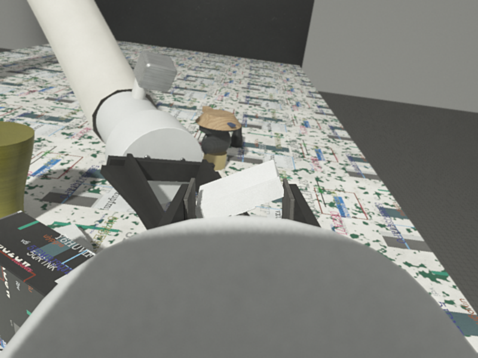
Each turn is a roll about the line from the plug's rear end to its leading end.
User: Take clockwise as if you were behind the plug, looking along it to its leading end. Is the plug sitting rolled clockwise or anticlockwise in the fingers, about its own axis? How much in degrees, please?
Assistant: anticlockwise, 22°
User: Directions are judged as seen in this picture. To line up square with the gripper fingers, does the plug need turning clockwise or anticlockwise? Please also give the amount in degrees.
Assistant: clockwise, 22°
